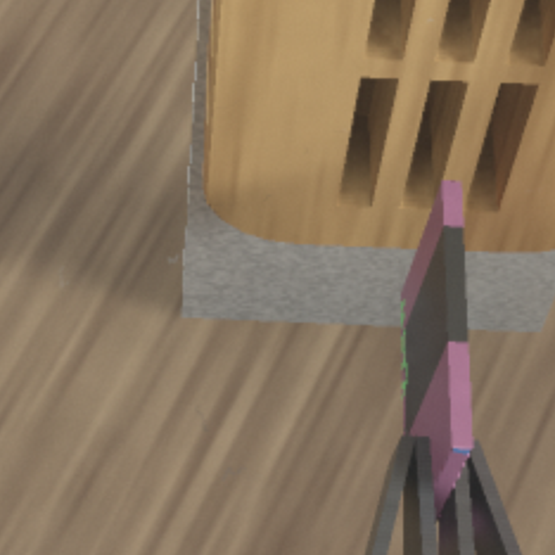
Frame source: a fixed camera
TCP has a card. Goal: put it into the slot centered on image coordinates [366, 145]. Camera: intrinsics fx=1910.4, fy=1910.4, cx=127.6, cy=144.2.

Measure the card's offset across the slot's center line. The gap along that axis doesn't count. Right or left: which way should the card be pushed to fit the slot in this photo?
It should be pushed to the left.
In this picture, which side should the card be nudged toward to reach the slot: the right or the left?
It should be nudged toward the left.
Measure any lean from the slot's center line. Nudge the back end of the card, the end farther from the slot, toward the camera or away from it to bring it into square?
Away from it
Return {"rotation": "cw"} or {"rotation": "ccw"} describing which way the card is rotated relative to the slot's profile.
{"rotation": "cw"}
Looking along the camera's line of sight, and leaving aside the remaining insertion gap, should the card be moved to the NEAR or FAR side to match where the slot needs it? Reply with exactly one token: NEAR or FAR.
NEAR
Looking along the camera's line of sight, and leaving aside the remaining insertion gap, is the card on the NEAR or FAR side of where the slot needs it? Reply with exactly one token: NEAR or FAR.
FAR
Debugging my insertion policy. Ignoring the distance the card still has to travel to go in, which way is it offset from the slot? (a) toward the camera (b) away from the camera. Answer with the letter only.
b
